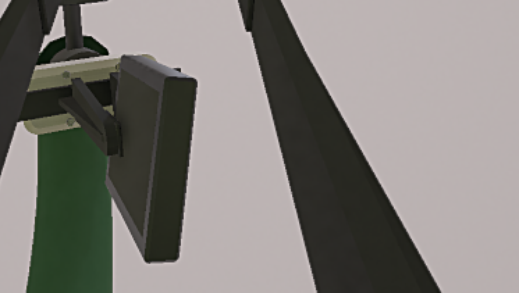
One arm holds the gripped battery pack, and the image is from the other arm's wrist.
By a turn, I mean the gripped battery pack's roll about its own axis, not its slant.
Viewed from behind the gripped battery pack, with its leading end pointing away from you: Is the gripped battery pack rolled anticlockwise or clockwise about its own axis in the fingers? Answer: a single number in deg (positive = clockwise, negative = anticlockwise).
-13
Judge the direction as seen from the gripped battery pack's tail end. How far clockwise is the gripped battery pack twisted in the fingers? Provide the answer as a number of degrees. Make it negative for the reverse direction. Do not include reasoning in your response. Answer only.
-13
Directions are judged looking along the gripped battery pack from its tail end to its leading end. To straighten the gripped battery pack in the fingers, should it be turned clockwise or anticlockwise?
clockwise
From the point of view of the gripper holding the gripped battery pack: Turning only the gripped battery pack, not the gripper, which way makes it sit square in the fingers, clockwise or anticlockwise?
clockwise
